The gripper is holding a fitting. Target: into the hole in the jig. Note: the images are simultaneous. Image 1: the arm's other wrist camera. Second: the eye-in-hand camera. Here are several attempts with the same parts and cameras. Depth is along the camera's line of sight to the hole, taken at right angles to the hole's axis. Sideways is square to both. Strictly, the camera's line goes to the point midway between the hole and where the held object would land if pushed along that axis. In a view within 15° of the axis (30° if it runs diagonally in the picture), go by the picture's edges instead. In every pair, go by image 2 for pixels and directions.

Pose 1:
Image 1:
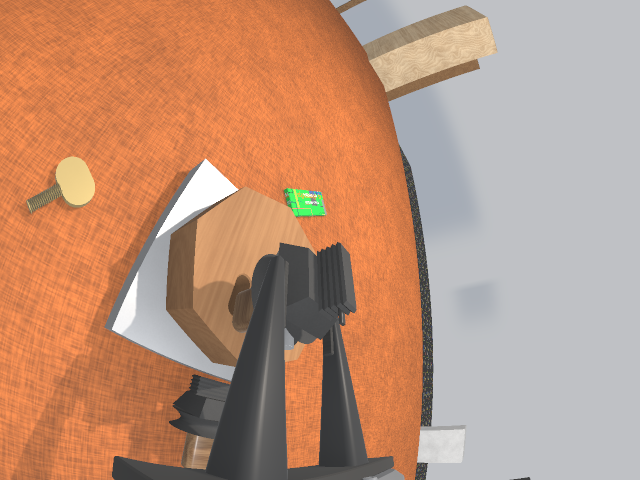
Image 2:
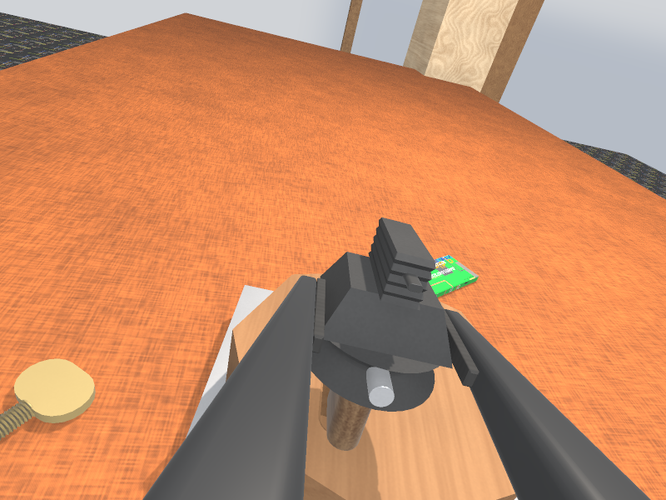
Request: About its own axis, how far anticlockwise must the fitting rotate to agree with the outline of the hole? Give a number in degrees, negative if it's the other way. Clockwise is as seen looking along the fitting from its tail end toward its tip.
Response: 0

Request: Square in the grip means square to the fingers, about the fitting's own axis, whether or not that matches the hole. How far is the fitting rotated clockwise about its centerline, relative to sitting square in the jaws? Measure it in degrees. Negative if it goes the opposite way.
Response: 0

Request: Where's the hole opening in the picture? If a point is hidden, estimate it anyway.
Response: (337, 399)

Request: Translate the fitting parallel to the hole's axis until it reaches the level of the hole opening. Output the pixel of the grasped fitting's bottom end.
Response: (338, 427)

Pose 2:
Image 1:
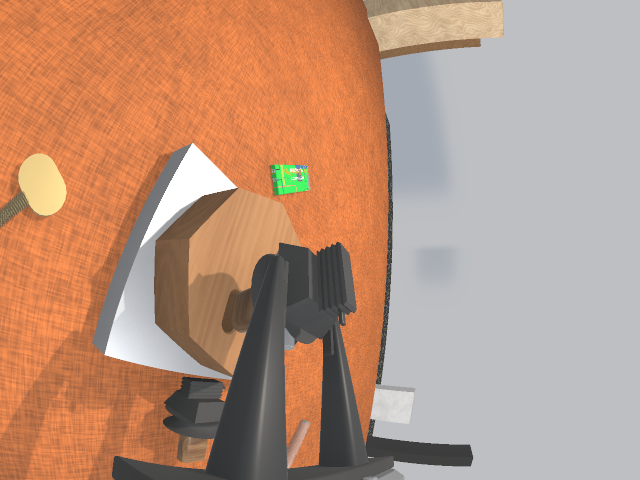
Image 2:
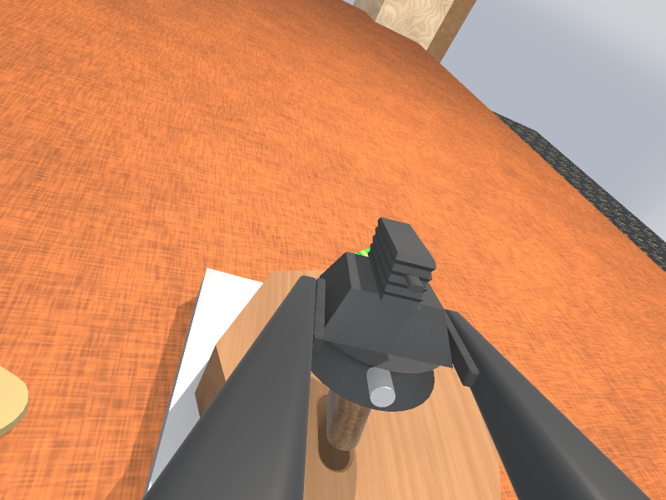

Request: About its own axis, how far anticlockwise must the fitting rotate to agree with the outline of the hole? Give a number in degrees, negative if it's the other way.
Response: 9

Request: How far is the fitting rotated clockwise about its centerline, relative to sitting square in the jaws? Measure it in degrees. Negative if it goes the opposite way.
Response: -1

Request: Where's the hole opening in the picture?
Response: (334, 428)

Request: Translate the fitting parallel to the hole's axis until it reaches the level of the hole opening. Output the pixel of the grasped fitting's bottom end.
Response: (333, 428)

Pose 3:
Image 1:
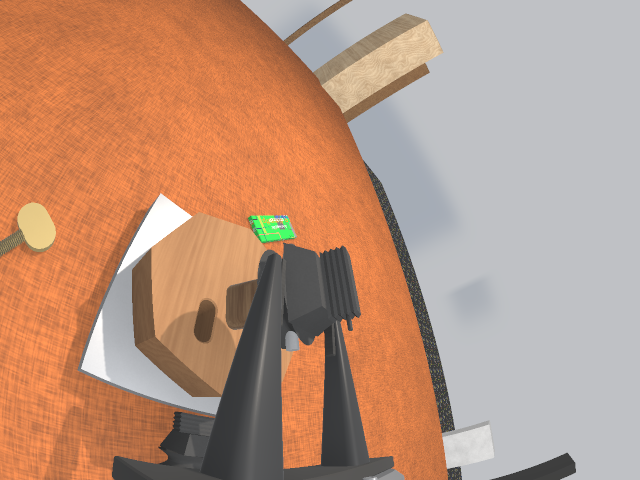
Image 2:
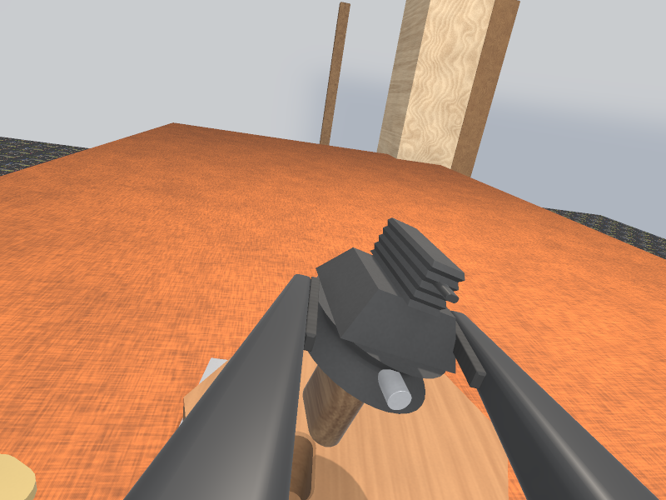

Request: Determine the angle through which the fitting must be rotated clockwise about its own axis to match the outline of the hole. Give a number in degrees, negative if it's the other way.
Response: 12

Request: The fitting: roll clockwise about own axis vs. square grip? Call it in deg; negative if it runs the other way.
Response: -12

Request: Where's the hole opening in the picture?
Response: (295, 464)

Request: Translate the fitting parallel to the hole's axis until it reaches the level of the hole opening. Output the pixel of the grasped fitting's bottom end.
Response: (312, 451)

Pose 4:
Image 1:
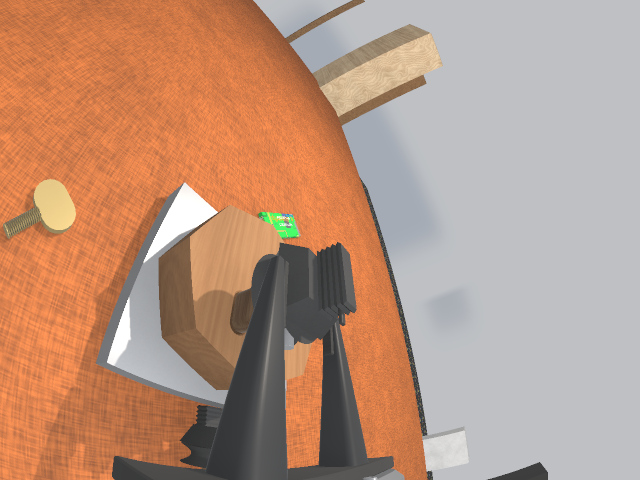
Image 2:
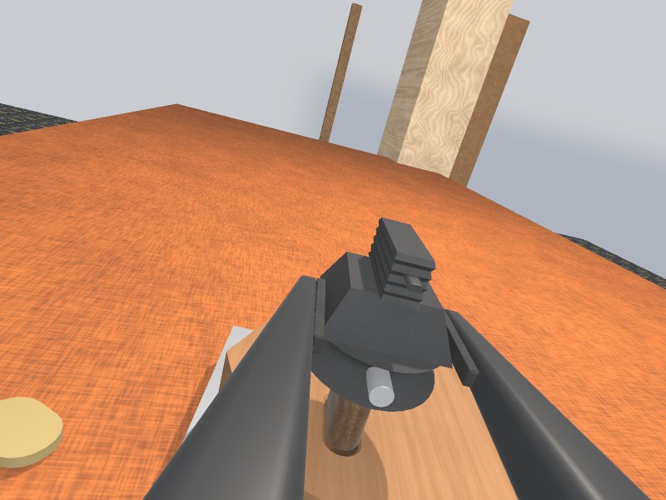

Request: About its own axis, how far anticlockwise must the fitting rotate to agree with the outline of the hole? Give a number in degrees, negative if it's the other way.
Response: 0

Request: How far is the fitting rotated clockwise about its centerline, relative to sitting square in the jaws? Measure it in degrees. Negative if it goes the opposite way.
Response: 0

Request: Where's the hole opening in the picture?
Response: (341, 421)

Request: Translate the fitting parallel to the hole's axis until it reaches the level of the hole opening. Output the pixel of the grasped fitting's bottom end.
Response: (341, 421)

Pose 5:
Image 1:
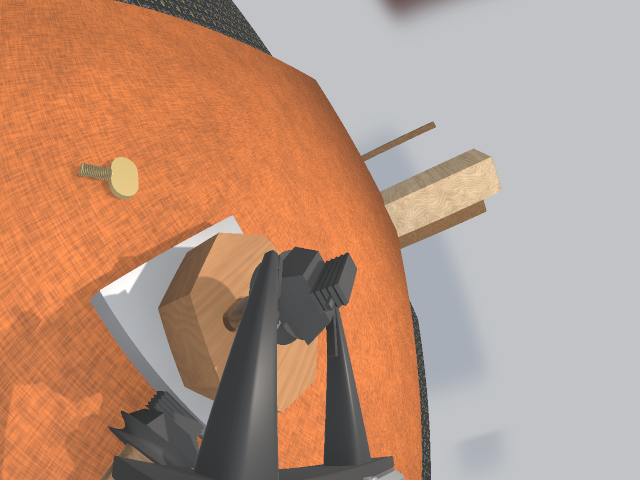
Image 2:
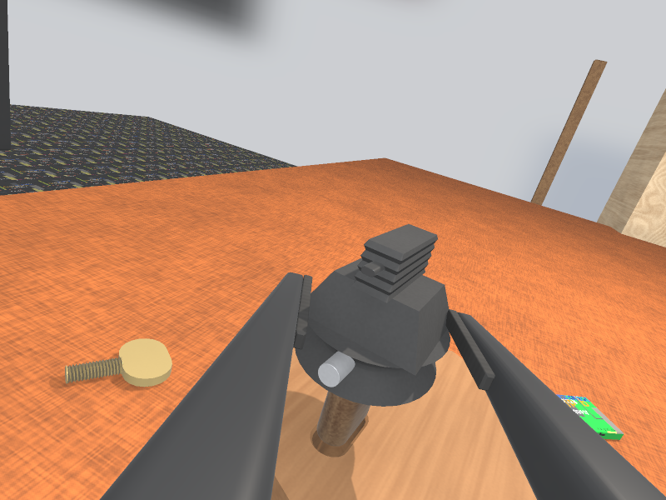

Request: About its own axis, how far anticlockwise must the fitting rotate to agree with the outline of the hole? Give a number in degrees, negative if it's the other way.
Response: 0

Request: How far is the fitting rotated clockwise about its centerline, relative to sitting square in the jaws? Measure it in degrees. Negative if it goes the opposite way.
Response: 30

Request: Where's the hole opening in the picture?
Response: (340, 426)

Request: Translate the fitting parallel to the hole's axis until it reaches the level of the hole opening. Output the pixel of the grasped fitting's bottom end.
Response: (340, 427)
